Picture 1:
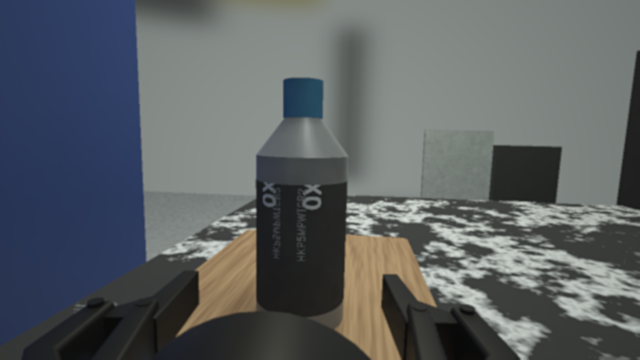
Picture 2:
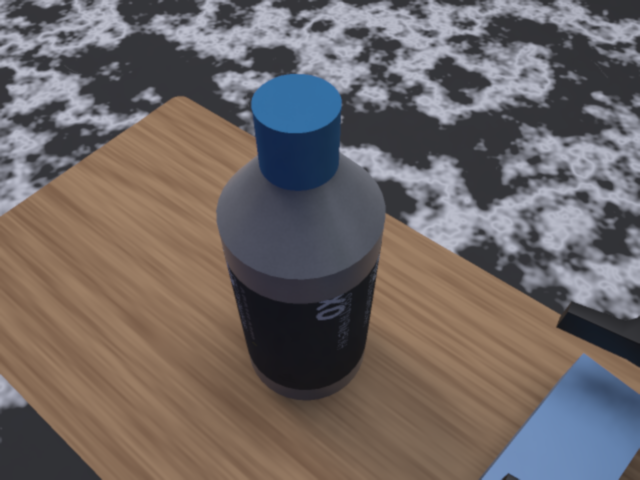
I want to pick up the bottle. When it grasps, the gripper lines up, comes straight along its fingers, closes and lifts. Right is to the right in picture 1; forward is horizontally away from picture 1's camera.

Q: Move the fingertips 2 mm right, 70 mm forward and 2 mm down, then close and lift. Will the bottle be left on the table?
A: Yes.

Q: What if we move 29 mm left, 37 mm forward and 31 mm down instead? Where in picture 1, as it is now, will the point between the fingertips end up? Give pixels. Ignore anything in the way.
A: (240, 312)

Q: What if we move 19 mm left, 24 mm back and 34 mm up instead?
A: (227, 222)

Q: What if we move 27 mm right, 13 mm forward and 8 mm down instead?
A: (353, 294)

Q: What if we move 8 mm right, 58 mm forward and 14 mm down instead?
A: (312, 267)
